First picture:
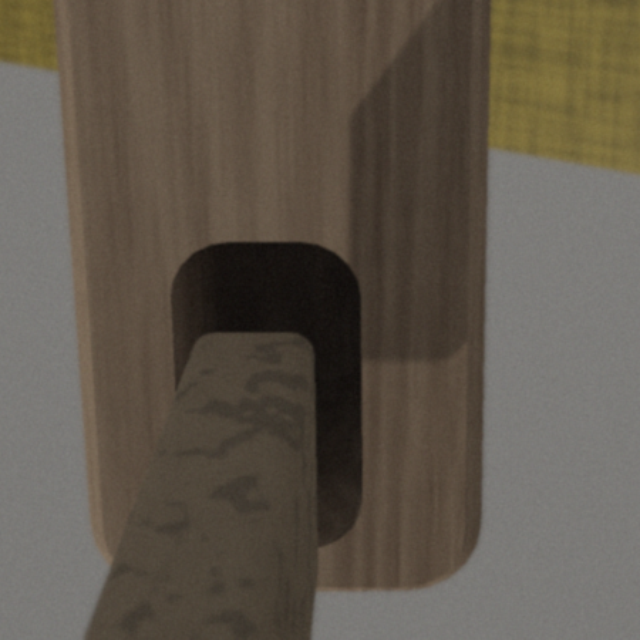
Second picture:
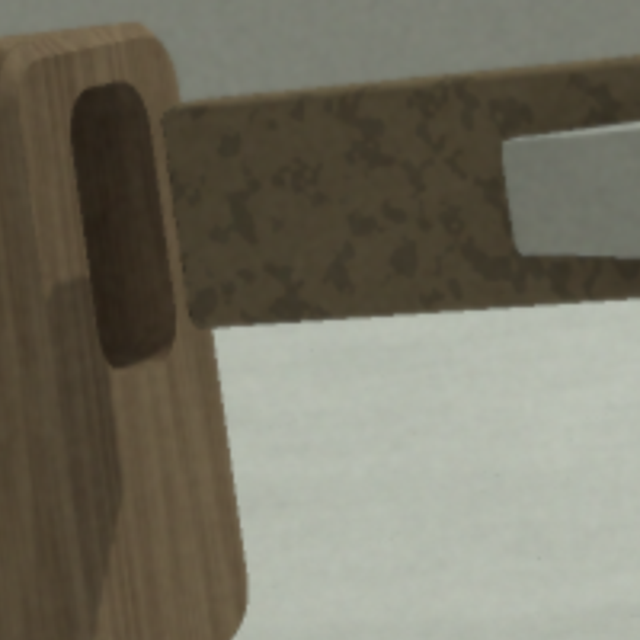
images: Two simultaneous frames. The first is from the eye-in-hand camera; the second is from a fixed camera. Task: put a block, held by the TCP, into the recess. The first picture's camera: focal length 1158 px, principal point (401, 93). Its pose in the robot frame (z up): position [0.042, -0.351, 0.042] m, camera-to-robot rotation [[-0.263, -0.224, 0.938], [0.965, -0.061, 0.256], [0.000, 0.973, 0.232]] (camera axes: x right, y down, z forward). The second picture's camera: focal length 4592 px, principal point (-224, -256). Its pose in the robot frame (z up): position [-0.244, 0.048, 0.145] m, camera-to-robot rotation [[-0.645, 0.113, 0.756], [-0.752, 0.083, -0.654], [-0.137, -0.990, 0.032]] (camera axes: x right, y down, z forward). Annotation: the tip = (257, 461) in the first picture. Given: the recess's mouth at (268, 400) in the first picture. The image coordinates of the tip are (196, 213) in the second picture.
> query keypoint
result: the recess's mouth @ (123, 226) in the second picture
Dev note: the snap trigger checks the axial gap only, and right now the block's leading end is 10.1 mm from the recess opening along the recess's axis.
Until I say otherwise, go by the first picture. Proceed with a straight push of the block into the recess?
Yes. It's lined up and straight, so slide it straight in.
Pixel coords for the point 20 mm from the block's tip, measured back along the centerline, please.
(227, 603)
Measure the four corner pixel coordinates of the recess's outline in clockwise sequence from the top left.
(167, 242), (360, 241), (363, 548), (183, 549)
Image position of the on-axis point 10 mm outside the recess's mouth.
(257, 453)
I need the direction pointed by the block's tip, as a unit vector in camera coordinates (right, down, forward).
[-0.01, -0.23, 0.97]
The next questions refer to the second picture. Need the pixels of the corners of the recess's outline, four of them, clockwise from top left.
(63, 93), (142, 75), (182, 356), (104, 382)
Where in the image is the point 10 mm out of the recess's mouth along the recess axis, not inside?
(197, 220)
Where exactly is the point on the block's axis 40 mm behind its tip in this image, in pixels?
(504, 187)
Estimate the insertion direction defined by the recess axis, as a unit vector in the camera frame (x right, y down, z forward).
[-0.82, 0.13, 0.56]
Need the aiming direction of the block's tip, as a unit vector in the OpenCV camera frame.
[-0.82, 0.13, 0.56]
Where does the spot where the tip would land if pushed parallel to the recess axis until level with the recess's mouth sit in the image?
(123, 220)
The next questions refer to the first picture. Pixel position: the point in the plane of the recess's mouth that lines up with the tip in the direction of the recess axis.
(268, 407)
